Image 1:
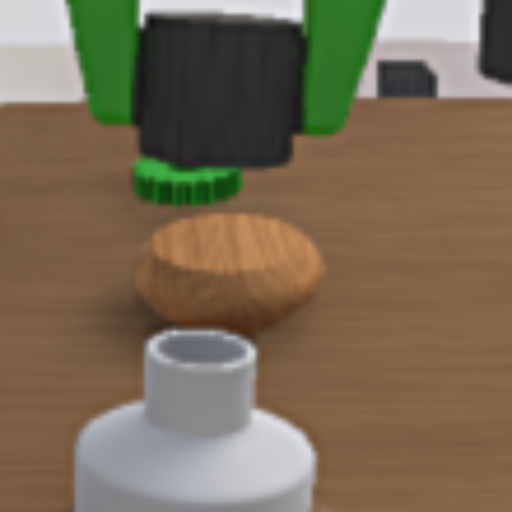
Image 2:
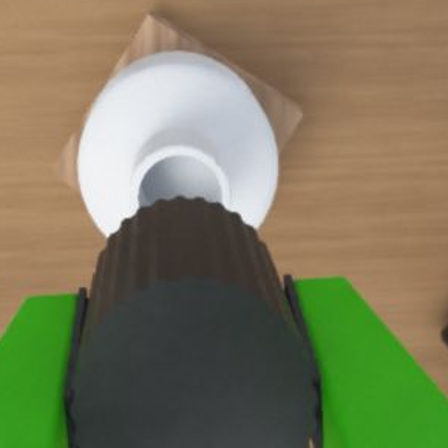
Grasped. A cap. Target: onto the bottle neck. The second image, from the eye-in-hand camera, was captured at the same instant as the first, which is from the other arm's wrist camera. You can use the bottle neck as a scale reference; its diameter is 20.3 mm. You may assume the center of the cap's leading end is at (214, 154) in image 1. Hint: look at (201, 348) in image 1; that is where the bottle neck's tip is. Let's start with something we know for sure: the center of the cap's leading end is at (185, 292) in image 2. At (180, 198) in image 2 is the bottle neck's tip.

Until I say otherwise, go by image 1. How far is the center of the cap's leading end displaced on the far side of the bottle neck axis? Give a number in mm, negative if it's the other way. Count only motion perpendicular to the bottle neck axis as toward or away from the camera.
0.0

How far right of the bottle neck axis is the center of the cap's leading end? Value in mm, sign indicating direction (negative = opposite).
0.1

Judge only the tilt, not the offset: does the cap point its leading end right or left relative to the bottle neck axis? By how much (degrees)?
right, 1°

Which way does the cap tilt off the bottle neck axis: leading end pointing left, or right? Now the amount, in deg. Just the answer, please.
right, 1°
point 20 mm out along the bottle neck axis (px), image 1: (207, 242)
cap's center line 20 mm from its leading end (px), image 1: (222, 39)
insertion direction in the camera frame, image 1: [-0.09, 0.95, 0.28]
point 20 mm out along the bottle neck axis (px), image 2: (183, 243)
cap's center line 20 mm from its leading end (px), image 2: (192, 382)
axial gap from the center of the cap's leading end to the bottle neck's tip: 35.7 mm
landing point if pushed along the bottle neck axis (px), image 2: (179, 198)
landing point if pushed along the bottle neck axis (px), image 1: (202, 348)
